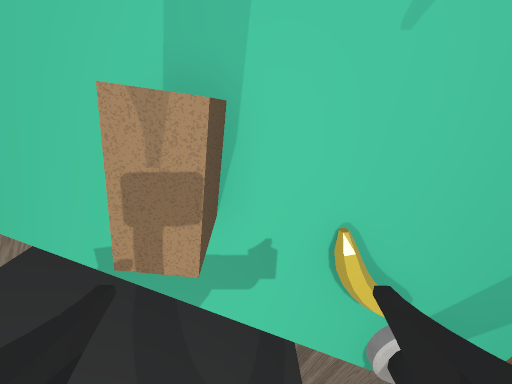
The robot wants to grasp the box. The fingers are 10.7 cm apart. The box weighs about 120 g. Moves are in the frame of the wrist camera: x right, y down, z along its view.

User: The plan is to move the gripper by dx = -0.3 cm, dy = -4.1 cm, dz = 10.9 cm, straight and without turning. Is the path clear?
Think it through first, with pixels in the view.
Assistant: Path of the gripper's tip: (246, 289) to (248, 190)
Height above the table: 12.7 cm to 1.0 cm
After 4.2 cm, a finger hits the box at (155, 238).
Answer: No

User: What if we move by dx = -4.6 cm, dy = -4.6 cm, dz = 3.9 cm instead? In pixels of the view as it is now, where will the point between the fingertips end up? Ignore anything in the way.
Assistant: (170, 182)

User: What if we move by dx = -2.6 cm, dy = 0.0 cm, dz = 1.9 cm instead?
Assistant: (195, 272)
